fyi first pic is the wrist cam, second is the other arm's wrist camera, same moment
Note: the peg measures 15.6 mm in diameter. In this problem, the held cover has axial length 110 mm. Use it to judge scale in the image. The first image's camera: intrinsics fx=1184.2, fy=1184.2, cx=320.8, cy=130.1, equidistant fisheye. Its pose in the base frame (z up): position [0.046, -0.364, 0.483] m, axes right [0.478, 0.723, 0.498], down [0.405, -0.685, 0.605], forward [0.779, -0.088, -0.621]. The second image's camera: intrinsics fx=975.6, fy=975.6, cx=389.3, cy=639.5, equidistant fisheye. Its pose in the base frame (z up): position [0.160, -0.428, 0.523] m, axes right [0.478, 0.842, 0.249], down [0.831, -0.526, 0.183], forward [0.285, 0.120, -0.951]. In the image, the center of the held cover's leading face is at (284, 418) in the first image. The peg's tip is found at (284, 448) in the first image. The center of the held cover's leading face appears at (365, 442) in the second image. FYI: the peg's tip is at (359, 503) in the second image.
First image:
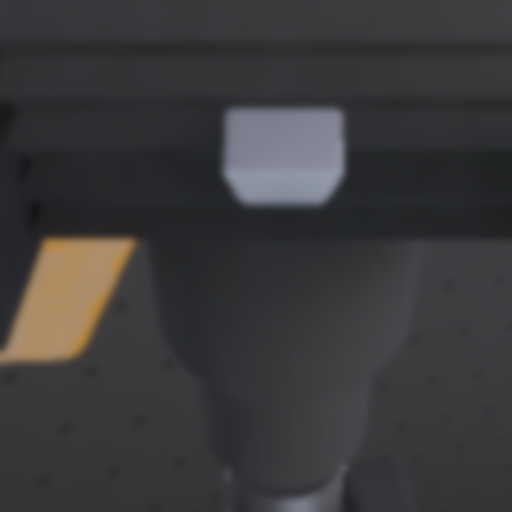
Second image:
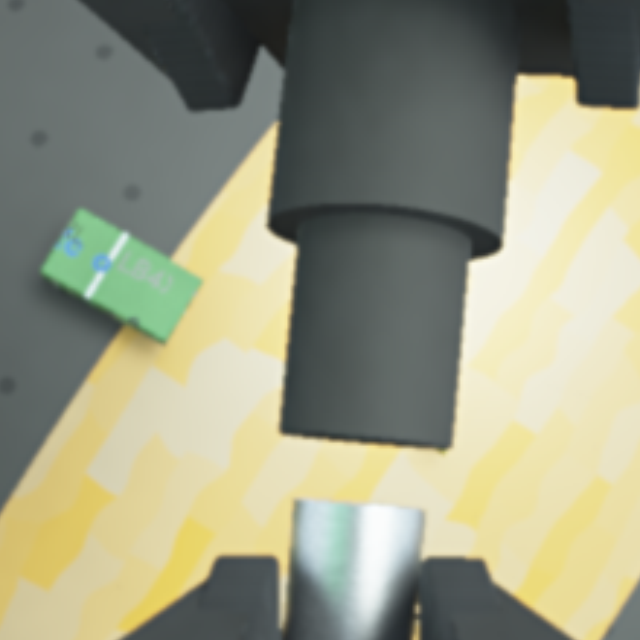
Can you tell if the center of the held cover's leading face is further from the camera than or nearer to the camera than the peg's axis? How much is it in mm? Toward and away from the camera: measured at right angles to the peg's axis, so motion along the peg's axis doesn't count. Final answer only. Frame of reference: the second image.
0 mm
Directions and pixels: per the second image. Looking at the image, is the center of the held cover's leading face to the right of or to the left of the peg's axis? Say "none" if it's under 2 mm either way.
none
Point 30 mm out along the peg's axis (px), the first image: (283, 306)
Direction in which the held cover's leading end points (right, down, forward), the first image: [-0.02, 0.73, 0.69]
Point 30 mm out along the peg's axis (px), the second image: (383, 249)
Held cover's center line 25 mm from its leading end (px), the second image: (385, 232)
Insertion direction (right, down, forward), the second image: [-0.09, 0.98, 0.16]
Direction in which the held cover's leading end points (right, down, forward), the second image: [-0.09, 0.98, 0.16]
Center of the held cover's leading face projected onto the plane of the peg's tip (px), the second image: (359, 503)
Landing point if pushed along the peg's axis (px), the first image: (284, 448)
